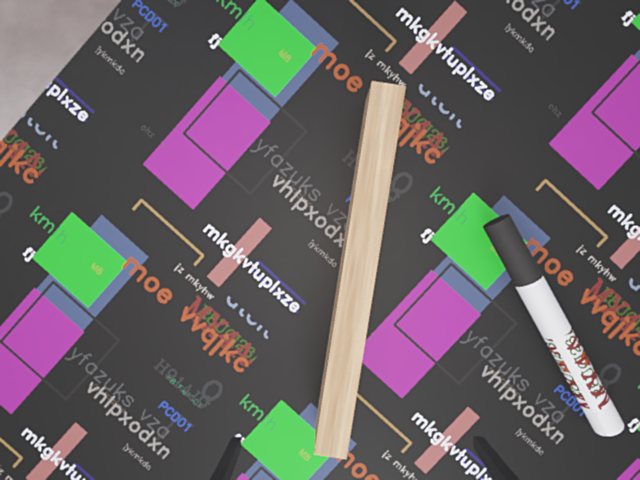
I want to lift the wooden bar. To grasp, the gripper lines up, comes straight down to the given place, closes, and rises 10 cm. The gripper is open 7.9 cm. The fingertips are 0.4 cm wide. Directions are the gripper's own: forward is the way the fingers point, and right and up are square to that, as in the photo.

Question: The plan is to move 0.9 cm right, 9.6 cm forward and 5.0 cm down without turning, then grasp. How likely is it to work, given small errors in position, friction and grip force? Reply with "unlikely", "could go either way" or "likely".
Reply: could go either way

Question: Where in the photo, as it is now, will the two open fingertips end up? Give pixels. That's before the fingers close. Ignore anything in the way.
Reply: (292, 434) and (426, 434)

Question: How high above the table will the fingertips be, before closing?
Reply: 1.2 cm

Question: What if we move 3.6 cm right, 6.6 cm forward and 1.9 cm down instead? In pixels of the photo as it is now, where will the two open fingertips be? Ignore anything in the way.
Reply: (340, 406) and (496, 406)

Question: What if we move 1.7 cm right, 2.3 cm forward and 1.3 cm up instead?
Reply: (296, 376) and (494, 375)
